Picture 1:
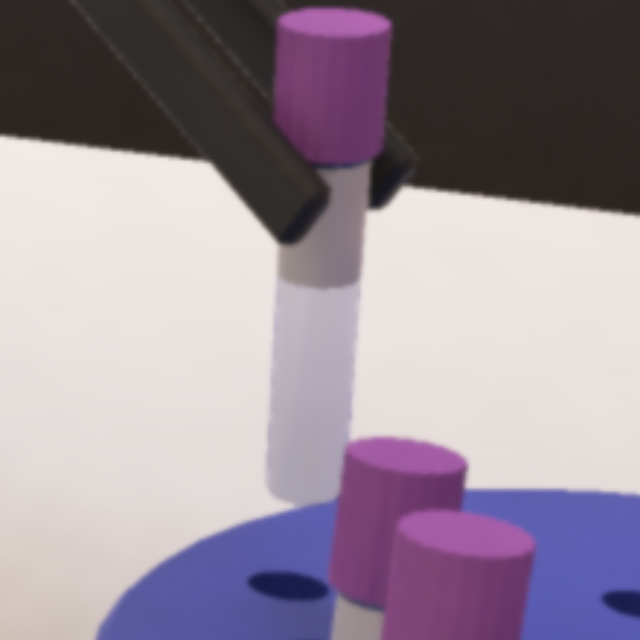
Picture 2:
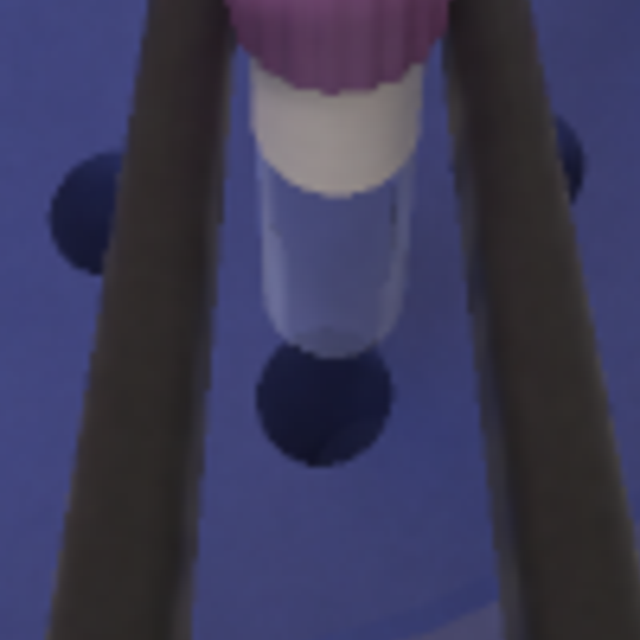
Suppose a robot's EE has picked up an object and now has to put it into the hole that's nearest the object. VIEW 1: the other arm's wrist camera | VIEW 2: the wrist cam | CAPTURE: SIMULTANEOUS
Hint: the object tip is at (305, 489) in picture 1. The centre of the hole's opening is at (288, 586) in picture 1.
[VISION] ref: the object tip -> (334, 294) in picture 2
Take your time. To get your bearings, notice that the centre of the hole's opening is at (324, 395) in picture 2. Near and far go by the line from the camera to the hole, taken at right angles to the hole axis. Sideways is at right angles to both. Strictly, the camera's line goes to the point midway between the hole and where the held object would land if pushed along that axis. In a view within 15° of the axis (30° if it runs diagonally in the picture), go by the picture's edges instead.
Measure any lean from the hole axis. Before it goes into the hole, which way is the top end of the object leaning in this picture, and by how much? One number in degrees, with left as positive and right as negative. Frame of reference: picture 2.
-10.0°

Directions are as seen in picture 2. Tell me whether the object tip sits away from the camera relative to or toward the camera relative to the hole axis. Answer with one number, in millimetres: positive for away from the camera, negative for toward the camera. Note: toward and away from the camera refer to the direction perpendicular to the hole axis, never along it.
1.1

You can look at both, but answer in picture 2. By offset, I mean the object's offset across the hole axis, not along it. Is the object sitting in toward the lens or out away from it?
out
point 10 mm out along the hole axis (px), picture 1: (297, 511)
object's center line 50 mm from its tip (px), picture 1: (330, 89)
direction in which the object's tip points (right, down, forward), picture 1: [-0.01, 0.89, 0.45]
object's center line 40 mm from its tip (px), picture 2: (337, 23)
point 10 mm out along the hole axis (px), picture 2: (300, 356)
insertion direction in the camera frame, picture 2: [0.17, 0.53, 0.83]
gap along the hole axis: 14.3 mm
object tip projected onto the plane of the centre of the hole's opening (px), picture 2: (365, 354)
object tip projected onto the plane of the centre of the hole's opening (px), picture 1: (291, 598)
